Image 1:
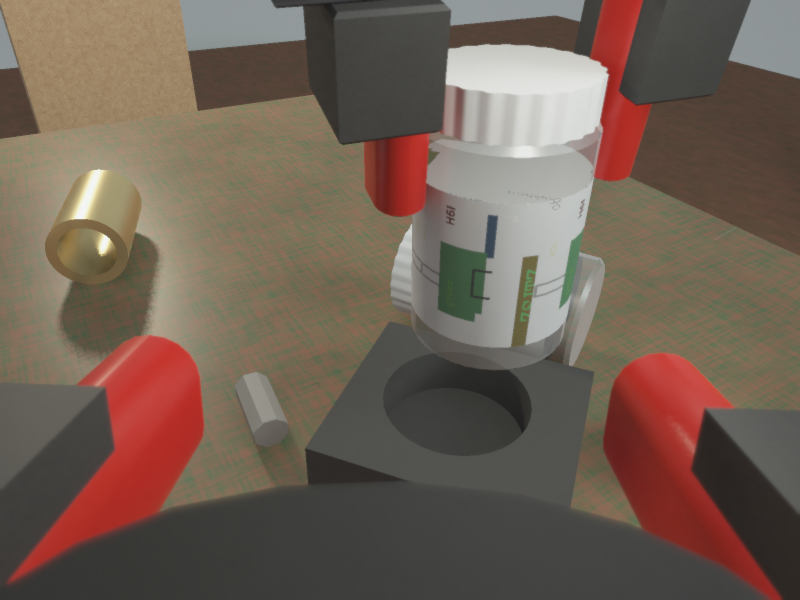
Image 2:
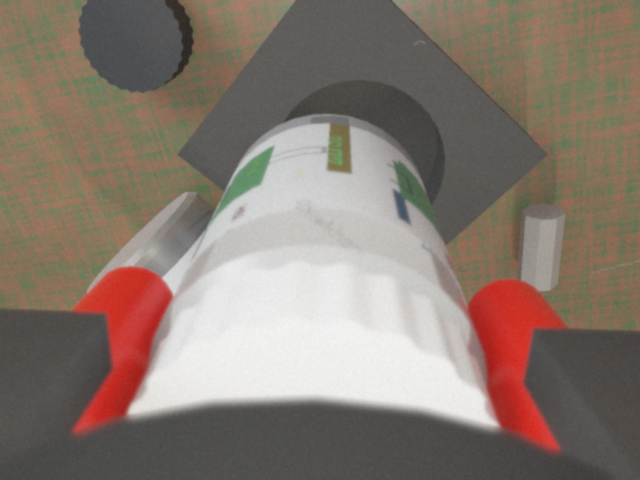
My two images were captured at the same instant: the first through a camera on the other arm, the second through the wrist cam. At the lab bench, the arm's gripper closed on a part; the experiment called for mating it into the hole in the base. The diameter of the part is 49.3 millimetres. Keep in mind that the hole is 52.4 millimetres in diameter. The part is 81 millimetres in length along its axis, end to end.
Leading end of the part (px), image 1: [486, 324]
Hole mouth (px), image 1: [457, 398]
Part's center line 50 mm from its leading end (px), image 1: [500, 182]
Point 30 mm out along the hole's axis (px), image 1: [464, 331]
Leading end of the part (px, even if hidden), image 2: [326, 207]
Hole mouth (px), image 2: [357, 167]
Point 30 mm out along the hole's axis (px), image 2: [357, 207]
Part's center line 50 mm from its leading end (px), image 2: [320, 323]
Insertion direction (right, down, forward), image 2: [0.06, -0.45, 0.89]
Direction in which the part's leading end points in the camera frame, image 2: [0.03, -0.46, 0.89]
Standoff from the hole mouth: 31.2 mm
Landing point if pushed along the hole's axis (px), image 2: [332, 166]
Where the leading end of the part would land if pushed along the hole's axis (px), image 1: [476, 394]
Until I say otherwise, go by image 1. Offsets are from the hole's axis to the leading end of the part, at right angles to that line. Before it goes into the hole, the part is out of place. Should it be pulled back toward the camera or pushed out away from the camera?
Pulled back
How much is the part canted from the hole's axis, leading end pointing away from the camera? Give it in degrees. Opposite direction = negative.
0.7
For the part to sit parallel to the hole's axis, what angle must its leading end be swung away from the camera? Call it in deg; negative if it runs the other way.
-0.7
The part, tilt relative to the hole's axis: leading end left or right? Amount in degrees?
Right, 1.5°
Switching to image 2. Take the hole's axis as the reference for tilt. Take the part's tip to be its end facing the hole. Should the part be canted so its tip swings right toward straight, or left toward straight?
Right
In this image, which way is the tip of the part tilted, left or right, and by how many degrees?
Left, 1.7 degrees
